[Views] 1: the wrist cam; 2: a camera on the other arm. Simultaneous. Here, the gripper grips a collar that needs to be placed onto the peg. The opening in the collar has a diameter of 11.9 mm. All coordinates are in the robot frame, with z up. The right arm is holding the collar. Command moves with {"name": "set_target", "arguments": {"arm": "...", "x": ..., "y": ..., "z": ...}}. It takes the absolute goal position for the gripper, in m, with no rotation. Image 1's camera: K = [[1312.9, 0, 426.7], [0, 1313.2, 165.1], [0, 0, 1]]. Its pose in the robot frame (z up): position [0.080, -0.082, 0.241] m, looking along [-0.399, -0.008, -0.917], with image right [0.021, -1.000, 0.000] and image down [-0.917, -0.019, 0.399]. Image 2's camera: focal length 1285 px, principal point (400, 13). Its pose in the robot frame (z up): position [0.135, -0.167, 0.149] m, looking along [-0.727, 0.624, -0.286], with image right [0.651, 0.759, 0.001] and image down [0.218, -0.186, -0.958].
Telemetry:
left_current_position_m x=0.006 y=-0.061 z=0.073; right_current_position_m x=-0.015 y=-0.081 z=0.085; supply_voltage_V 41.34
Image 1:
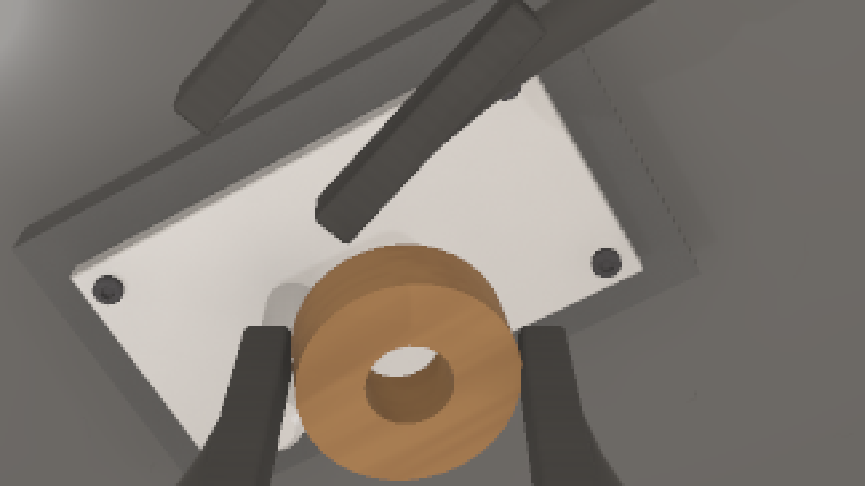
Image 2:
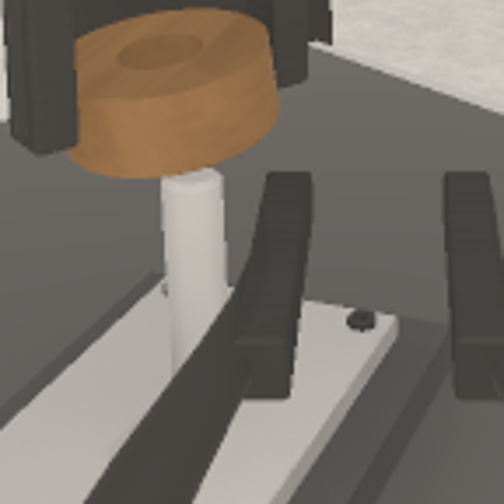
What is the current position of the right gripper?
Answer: x=-0.015 y=-0.081 z=0.085

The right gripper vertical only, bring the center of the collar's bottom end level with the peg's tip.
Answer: {"name": "set_target", "arguments": {"arm": "right", "x": -0.015, "y": -0.081, "z": 0.061}}
